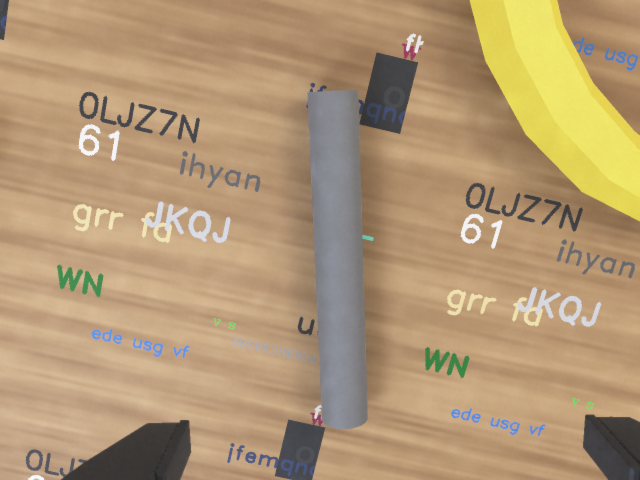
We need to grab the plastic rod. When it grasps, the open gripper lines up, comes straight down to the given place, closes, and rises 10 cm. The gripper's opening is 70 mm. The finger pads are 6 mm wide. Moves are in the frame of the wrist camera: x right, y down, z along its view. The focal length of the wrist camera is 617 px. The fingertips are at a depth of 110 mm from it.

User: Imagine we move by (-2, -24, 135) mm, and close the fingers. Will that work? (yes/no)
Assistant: yes
